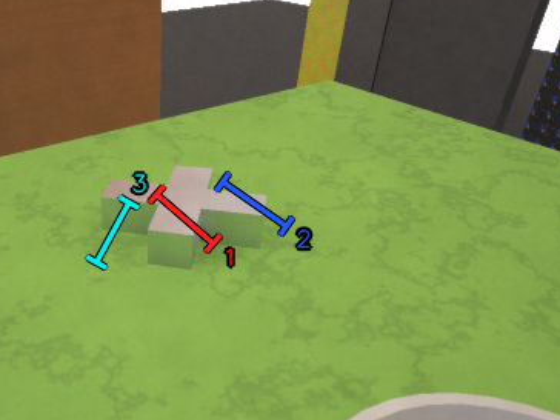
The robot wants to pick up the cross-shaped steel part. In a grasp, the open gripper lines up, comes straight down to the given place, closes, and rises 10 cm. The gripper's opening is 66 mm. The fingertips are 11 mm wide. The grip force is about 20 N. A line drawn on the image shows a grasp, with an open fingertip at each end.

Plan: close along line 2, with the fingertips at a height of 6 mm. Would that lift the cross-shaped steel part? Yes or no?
No
